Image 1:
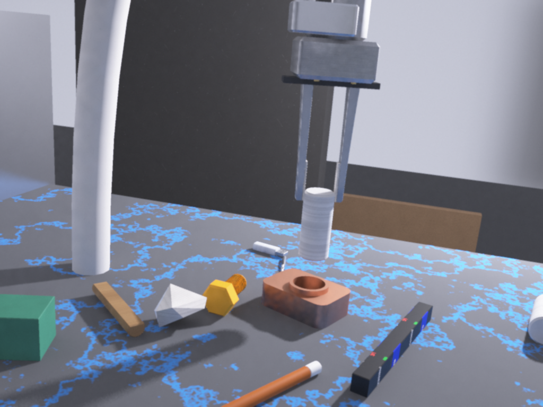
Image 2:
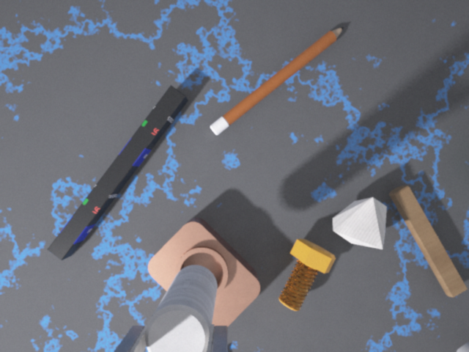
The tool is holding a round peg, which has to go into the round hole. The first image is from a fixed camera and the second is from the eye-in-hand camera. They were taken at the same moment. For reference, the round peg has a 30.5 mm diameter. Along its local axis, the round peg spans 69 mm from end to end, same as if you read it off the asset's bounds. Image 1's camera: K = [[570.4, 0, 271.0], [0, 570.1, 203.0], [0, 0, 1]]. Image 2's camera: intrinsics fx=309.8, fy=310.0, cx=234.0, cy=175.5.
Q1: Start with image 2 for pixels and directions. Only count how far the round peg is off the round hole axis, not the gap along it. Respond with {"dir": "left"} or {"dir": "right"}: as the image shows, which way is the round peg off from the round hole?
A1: {"dir": "left"}
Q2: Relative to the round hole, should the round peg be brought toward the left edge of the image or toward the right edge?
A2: It should be brought toward the right edge.
